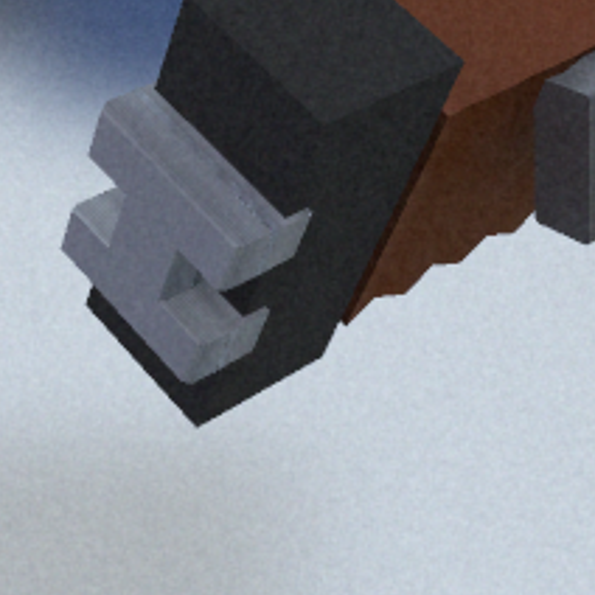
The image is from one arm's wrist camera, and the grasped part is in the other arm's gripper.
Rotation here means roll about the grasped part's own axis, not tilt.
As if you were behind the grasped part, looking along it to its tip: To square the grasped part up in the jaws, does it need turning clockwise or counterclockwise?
Clockwise
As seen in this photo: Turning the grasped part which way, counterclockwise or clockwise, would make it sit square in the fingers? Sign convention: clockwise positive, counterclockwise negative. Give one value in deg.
-26.0
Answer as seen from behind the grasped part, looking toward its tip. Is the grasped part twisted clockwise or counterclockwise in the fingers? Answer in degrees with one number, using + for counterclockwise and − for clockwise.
26.0
